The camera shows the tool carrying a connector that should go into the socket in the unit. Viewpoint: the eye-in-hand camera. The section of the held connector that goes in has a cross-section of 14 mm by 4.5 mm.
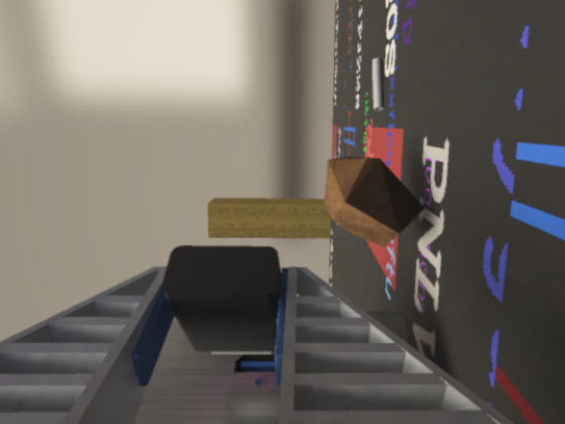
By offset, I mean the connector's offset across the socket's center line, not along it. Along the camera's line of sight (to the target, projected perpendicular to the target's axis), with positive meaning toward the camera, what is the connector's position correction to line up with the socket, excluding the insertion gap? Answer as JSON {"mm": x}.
{"mm": -3.1}

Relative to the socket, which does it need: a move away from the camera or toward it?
away

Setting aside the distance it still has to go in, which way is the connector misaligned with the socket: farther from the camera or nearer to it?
Nearer

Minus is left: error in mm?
-3.3 mm
